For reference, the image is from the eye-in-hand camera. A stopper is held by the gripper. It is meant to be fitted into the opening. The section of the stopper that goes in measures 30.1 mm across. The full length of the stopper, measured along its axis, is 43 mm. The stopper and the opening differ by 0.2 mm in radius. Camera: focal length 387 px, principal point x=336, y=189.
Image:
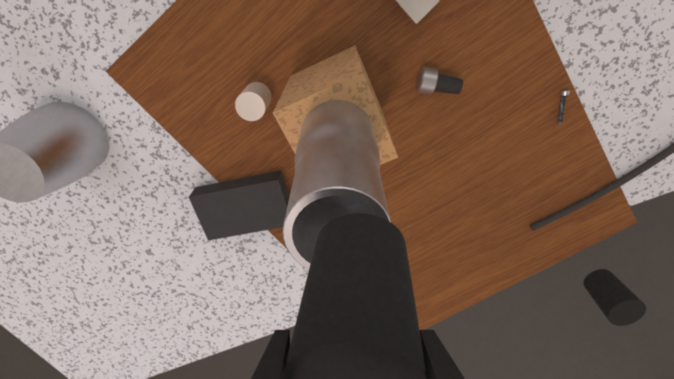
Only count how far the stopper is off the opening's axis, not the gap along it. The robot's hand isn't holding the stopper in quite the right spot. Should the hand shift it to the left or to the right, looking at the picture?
It should shift it to the left.

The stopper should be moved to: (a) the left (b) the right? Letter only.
a

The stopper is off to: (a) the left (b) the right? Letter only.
b

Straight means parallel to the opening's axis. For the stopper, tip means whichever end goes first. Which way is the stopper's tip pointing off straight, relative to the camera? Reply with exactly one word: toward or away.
toward

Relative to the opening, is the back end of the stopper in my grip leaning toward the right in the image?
No

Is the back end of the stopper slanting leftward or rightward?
It slants leftward.

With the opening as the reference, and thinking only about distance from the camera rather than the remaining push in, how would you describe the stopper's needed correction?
Further from the camera
